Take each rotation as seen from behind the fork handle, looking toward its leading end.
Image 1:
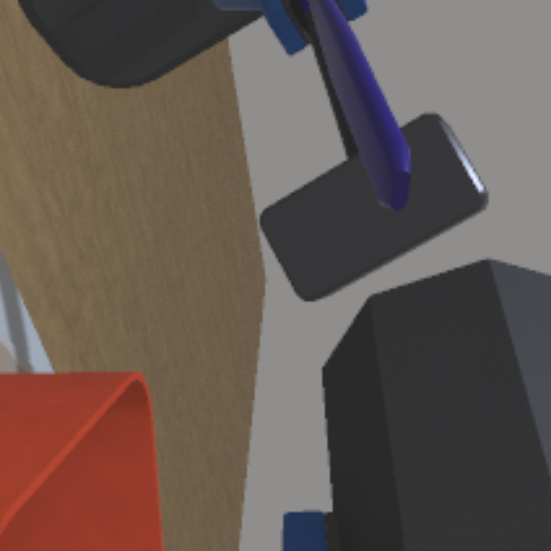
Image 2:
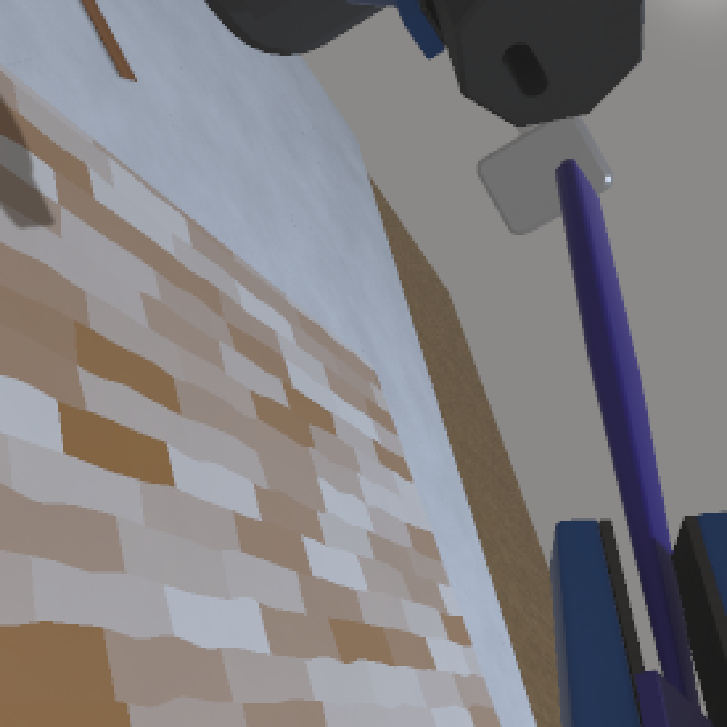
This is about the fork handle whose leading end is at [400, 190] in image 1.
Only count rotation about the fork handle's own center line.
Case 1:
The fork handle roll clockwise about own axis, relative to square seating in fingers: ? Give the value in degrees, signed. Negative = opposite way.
-32
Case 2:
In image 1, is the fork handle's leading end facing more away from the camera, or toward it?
Toward
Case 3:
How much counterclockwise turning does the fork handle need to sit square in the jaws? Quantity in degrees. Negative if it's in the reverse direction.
-32
